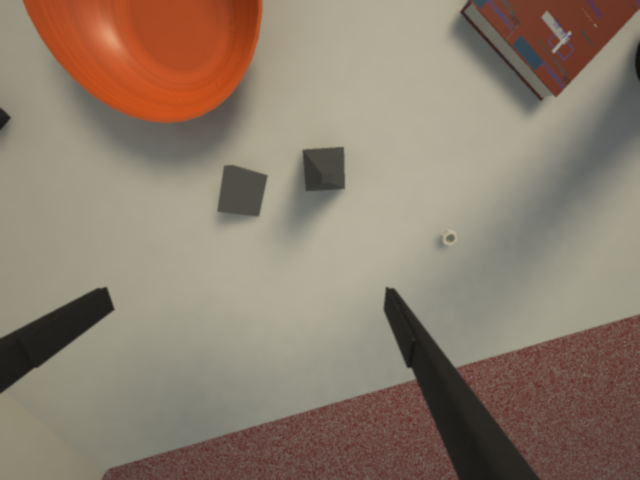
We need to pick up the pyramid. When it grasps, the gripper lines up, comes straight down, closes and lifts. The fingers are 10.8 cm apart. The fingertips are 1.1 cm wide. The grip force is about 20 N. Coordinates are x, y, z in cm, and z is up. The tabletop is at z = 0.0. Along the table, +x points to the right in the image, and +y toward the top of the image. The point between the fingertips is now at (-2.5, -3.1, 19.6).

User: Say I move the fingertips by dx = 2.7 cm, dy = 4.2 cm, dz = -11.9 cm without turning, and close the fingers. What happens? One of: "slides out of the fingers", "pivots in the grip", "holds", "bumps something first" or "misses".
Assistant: holds

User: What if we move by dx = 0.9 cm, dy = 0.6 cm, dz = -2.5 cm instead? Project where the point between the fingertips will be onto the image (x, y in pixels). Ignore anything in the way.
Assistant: (279, 259)

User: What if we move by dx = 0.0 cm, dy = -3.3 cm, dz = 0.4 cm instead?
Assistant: (253, 368)
